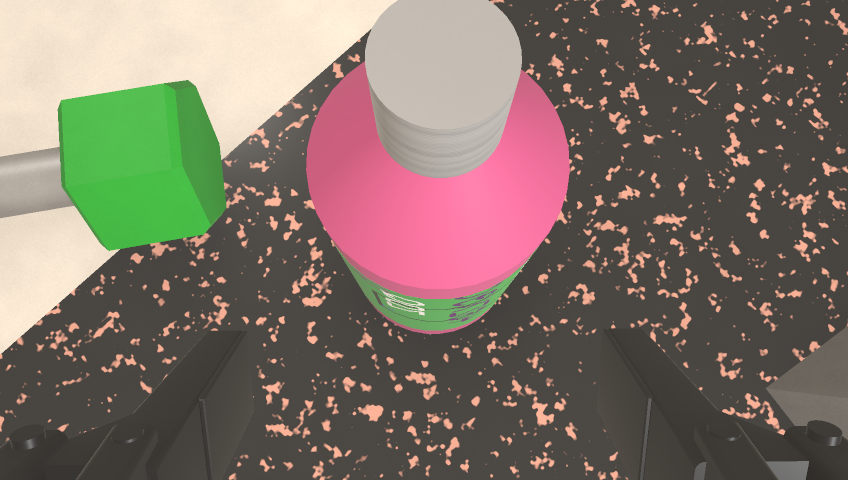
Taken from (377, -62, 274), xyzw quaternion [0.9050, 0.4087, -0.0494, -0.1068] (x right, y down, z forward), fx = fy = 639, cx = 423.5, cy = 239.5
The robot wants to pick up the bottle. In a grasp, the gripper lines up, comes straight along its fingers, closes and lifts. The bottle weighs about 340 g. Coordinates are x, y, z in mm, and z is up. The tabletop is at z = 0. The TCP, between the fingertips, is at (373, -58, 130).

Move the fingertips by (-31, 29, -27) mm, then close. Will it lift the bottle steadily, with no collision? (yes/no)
yes

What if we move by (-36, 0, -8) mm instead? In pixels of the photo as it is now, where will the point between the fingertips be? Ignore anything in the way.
(326, 257)
